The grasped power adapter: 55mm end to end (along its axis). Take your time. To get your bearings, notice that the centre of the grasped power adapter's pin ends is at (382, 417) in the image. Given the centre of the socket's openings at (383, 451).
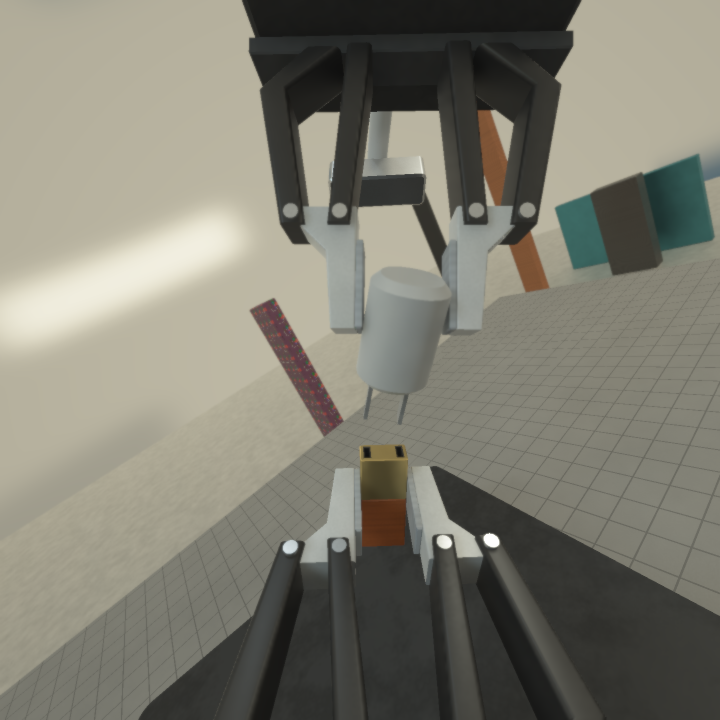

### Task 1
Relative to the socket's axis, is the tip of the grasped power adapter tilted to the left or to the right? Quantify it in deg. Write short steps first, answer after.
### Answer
Tip at (382, 417)
50 mm back along its center line: (409, 291)
If it were straight, that would be at (384, 283)
The difference has a component of 25.0 px to the right
At about 3.14 px/mm, that's 25.0 / 3.14 = 8.0 mm
Its tail end leans asin(8.0 / 50) = 9° that way, so its tip points to the left
=> left, 9°
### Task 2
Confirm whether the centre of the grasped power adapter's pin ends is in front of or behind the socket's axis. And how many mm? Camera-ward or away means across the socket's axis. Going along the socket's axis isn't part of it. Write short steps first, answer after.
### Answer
Tip at (382, 417), socket at (383, 451)
Gap along the axis ≈ 15.2 mm
Pushed straight in, it lands at (381, 451)
Its miss has a component of 0.1 px toward the viewer
Scale that way ≈ 1.5 px/mm
Offset = 0.1 / 1.5 = 0.1 mm
=> in front, 0.1 mm
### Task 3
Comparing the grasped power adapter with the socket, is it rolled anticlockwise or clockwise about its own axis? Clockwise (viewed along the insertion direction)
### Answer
clockwise
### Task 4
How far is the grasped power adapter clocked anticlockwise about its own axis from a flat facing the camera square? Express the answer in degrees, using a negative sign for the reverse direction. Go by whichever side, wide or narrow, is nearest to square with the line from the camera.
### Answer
+7
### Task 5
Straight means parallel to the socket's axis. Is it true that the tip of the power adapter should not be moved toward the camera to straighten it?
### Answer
No
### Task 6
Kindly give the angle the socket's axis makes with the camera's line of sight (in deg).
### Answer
55°
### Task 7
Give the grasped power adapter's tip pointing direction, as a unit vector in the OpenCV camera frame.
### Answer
[-0.15, 0.86, 0.49]
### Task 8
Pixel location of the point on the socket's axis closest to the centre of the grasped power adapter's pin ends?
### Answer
(383, 417)
